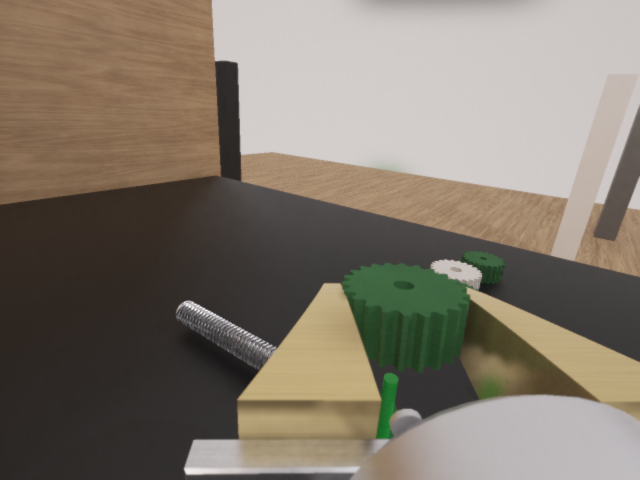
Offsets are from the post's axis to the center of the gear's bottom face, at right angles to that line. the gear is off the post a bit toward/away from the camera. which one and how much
toward, 1 mm
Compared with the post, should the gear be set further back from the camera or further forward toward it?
Further back
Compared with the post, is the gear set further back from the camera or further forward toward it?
Further forward
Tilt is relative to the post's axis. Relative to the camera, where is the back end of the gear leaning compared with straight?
Away from the camera
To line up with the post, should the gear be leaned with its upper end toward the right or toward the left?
Its upper end should be leaned toward the right.
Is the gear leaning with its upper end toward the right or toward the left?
Its upper end is leaning toward the left.
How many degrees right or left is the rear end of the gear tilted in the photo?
3° left.
